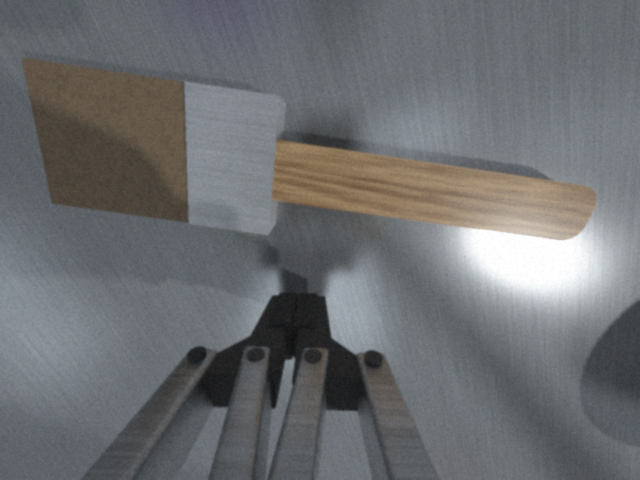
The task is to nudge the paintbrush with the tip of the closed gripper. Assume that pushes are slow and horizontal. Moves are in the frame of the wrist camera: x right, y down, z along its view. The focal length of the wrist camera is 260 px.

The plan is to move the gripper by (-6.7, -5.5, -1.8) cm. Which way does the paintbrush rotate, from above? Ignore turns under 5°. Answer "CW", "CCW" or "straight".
CW

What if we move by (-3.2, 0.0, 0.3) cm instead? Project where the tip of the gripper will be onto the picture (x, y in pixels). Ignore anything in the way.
(217, 306)

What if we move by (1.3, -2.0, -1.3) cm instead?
(333, 258)

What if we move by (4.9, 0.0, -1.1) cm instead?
(441, 317)
